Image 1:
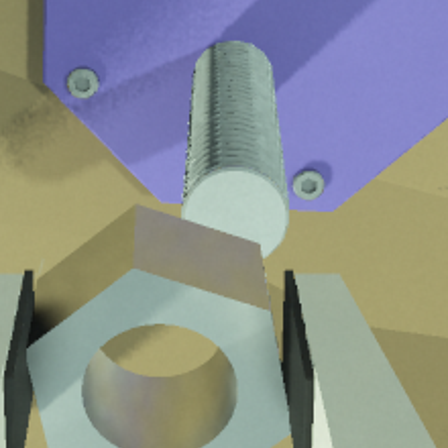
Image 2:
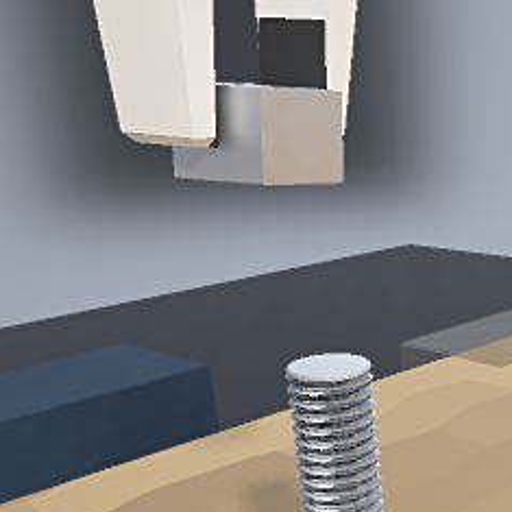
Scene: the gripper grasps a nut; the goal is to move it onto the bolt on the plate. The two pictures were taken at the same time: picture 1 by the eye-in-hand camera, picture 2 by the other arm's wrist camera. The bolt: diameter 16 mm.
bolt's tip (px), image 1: [235, 218]
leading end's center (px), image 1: [159, 316]
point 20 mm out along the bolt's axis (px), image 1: [236, 287]
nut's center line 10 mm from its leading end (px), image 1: [159, 370]
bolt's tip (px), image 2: [328, 364]
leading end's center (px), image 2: [258, 176]
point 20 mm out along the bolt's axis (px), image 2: [317, 253]
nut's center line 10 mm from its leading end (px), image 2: [255, 110]
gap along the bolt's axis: 33.6 mm
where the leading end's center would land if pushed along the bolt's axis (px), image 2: [282, 375]
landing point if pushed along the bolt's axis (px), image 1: [172, 193]
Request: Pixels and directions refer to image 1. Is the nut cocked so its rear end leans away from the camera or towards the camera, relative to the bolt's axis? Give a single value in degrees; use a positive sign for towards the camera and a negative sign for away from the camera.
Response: -3
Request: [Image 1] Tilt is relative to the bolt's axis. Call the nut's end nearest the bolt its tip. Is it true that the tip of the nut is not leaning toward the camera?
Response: No
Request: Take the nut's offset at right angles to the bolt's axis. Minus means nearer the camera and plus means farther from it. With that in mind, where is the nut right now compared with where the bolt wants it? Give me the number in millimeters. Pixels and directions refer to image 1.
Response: -3.3 mm
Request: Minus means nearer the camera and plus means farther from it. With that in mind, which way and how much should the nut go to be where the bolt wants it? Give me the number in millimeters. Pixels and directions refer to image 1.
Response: +3.3 mm
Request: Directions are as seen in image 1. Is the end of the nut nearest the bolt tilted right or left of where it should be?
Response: left
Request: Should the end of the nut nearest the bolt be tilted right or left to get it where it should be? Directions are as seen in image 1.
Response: right
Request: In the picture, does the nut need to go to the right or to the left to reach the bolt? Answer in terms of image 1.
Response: It needs to go to the right.
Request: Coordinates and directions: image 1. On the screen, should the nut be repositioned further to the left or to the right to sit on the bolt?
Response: It should be repositioned further to the right.
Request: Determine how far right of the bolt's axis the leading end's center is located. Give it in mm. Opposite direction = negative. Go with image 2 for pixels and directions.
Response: -8.3
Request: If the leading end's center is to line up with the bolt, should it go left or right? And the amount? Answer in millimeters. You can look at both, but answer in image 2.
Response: right, 8.3 mm
